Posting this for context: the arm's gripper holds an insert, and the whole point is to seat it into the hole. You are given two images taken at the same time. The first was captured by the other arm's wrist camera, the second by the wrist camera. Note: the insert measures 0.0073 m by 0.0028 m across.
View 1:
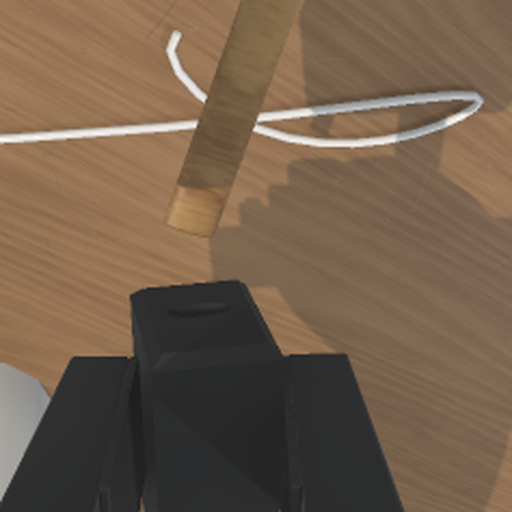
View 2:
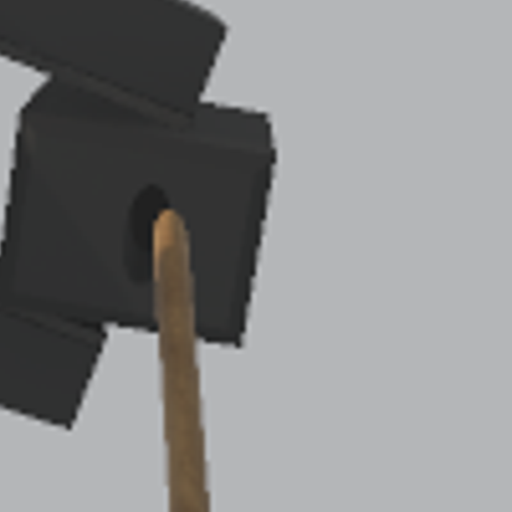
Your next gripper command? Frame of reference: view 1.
Tilt the insert's back end 21 deg left and 12 deg toward the camera, pivoting on its leading end. Turn it 13 deg clockwise, as seen from its back end. Move the insert 1 mm right and 2 mm toward the camera. Then push it straight in.
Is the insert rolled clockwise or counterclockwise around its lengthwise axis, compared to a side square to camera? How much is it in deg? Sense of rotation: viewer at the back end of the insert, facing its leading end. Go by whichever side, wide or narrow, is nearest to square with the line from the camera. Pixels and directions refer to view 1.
counterclockwise, 28 deg
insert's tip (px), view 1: (187, 231)
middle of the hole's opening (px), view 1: (199, 309)
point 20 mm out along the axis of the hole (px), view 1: (196, 156)
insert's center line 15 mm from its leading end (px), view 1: (230, 114)
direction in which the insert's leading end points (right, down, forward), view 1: [-0.35, 0.89, 0.29]
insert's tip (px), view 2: (170, 247)
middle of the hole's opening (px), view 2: (146, 235)
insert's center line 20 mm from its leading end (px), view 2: (181, 399)
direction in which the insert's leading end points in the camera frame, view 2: [-0.04, -0.70, 0.71]
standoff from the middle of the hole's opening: 10 mm
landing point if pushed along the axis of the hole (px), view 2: (173, 228)
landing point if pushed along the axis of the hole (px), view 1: (189, 303)
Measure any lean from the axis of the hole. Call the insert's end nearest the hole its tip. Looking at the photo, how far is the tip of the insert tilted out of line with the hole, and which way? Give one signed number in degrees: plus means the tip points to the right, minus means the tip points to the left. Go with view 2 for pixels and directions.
-3°
